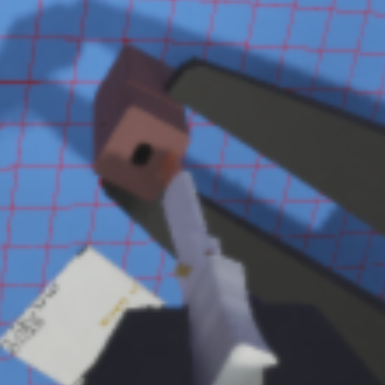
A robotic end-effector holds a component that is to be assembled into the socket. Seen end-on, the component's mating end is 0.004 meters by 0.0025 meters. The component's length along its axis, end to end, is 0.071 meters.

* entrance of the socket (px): [141, 154]
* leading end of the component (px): [169, 162]
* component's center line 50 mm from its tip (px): [209, 305]
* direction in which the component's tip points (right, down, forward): [-0.12, -0.52, 0.85]
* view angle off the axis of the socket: 20 degrees
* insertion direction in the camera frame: [-0.07, -0.50, 0.86]
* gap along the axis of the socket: 0.2 cm
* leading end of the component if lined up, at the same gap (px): [142, 158]
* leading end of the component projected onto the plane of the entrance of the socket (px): [168, 159]
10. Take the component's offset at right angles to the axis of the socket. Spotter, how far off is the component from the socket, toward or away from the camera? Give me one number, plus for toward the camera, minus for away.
-1 mm
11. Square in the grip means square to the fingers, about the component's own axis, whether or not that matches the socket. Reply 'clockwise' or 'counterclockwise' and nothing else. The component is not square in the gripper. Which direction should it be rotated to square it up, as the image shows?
counterclockwise
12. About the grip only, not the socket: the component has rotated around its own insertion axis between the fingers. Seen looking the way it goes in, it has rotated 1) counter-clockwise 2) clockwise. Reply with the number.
2
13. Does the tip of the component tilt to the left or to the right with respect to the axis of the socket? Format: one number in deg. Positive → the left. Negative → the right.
2
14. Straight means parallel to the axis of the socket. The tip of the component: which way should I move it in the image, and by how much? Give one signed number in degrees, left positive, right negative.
-2°
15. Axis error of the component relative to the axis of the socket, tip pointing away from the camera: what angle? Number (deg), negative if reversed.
-1
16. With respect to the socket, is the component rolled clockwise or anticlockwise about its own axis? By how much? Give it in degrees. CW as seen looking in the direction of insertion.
Can't tell exactly from this view: somewhere between 7 degrees clockwise and 29 degrees anticlockwise. I'd look again from closer, or from another side.
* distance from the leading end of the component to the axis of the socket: 0.5 cm
